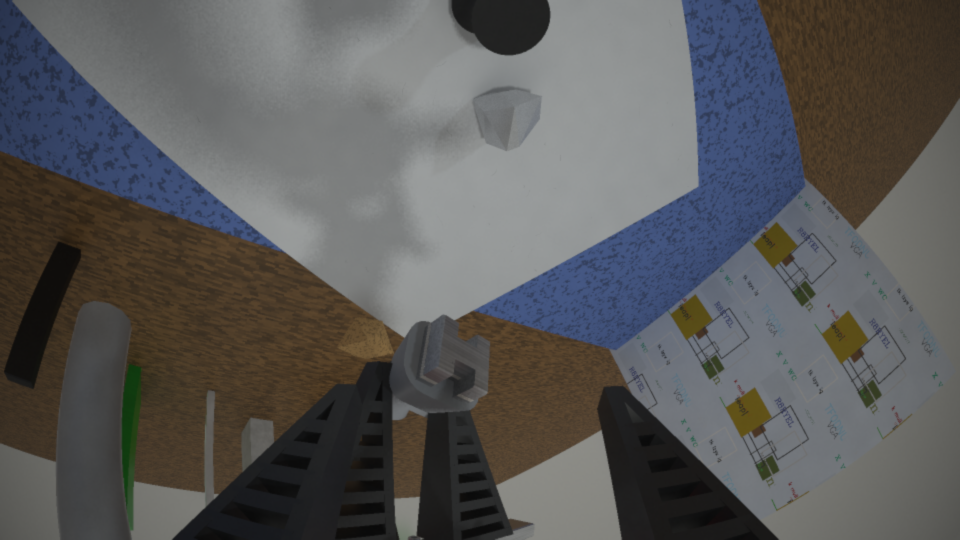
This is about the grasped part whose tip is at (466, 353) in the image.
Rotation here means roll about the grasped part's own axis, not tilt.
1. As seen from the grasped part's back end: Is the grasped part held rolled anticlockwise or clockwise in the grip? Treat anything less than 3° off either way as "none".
anticlockwise
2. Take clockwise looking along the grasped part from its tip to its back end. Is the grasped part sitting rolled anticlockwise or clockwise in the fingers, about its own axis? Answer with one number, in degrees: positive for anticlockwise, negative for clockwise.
-20
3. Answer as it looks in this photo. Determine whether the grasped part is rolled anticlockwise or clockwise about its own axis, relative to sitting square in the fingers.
clockwise
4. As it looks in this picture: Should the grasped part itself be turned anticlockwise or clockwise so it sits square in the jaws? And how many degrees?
anticlockwise, 20°
